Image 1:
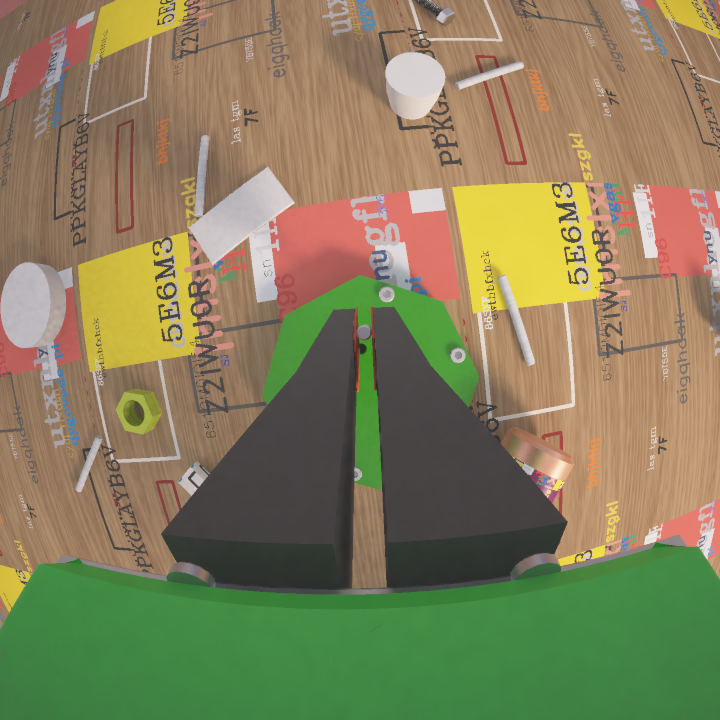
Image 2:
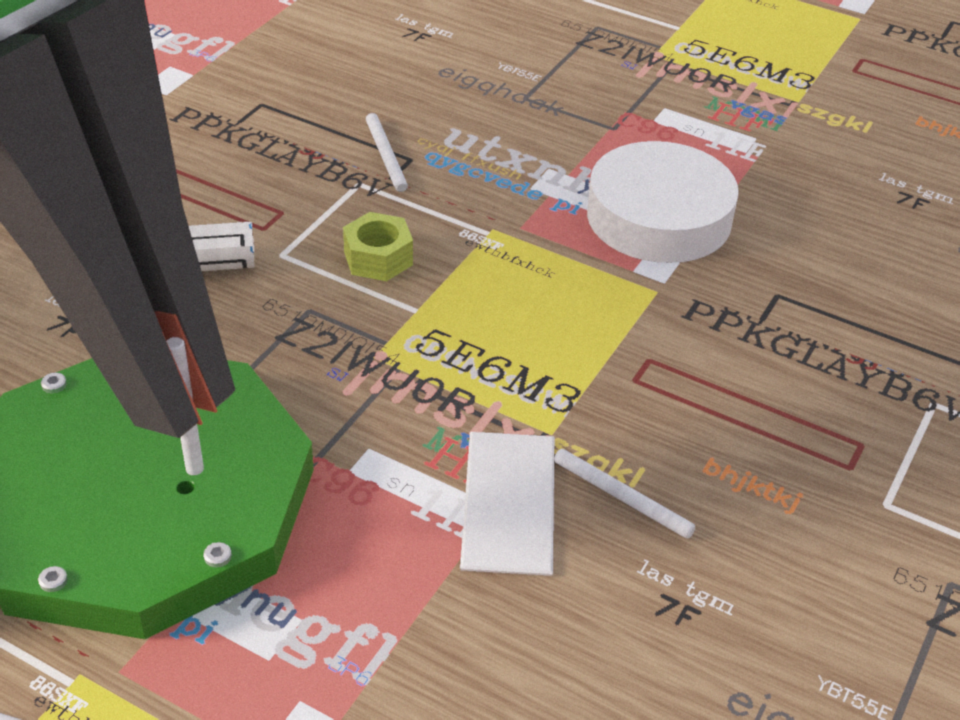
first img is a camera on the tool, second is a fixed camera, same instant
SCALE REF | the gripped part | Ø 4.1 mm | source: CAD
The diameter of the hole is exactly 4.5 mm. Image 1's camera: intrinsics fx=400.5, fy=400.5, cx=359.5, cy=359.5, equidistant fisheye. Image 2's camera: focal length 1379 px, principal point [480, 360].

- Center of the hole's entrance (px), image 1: [361, 348]
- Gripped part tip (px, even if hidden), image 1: [365, 330]
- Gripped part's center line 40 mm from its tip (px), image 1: [364, 332]
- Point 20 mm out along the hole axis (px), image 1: [359, 352]
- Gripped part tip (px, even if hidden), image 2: [195, 469]
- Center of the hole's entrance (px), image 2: [185, 487]
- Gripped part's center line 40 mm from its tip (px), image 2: [175, 348]
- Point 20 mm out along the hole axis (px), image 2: [175, 432]
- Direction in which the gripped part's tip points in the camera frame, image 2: [-0.03, 0.72, 0.69]
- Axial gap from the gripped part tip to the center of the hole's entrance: 0.014 m
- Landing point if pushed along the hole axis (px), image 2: [201, 507]
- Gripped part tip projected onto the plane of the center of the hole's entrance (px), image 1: [366, 329]

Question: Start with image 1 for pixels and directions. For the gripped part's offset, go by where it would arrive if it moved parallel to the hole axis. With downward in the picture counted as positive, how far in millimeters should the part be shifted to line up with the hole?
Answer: +8 mm

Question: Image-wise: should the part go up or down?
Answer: Down

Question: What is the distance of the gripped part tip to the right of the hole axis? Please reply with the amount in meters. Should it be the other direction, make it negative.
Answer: +0.002

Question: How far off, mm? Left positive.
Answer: -2 mm

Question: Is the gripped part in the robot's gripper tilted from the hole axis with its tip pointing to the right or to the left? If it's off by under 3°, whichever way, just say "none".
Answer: none

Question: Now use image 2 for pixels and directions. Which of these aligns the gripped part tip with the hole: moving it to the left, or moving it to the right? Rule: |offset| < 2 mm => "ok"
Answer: Left

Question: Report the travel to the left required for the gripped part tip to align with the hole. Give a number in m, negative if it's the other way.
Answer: +0.003
